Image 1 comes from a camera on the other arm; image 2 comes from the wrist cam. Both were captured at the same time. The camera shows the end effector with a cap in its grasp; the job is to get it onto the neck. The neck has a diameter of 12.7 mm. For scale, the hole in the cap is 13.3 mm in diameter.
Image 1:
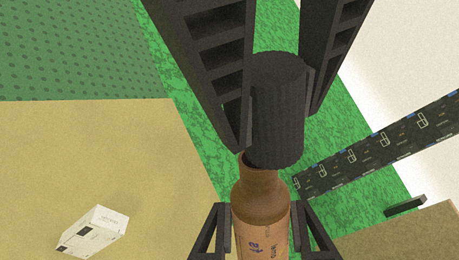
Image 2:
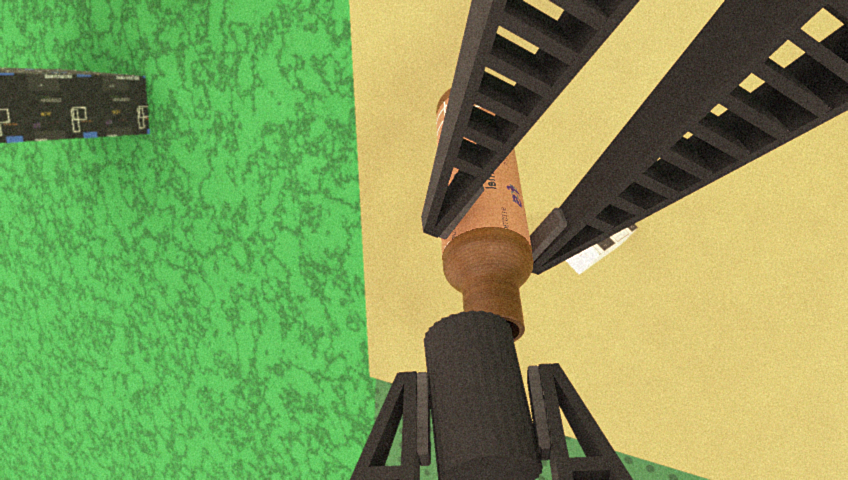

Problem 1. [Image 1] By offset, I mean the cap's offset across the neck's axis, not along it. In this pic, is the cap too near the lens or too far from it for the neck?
Too far
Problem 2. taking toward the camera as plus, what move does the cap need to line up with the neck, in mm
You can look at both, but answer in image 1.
+3 mm
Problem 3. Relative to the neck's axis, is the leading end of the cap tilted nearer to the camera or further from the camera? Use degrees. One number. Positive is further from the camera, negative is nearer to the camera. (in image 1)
5
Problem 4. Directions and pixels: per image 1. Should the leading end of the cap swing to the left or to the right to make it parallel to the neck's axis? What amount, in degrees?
2 degrees left
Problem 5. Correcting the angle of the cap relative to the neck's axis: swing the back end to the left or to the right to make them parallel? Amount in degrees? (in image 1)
2 degrees right
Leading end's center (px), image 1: (273, 148)
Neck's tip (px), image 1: (257, 157)
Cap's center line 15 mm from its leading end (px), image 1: (271, 110)
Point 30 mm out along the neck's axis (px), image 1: (253, 69)
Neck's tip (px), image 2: (494, 332)
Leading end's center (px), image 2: (467, 336)
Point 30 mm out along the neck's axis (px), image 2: (510, 479)
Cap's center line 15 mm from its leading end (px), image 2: (478, 402)
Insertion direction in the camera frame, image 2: [-0.01, -0.76, 0.65]
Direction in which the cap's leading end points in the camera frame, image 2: [-0.09, -0.73, 0.68]
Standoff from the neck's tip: 1 mm
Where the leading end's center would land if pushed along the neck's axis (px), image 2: (467, 332)
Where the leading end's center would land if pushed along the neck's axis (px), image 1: (273, 150)
